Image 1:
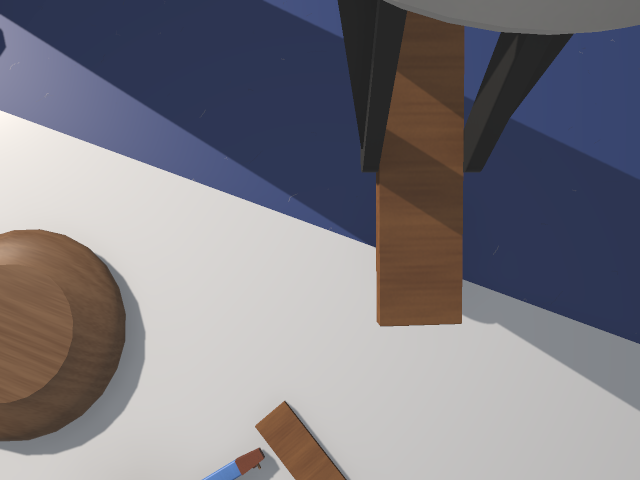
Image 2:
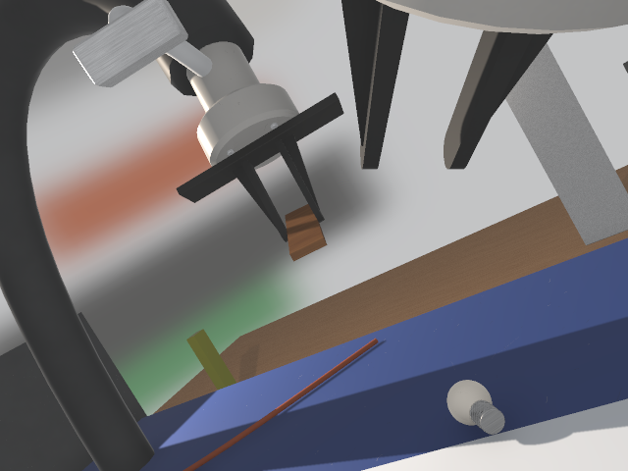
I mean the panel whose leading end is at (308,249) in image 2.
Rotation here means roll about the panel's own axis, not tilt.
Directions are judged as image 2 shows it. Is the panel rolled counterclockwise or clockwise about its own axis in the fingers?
Clockwise
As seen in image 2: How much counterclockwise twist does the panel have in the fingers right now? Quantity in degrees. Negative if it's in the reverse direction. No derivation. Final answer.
-4.1
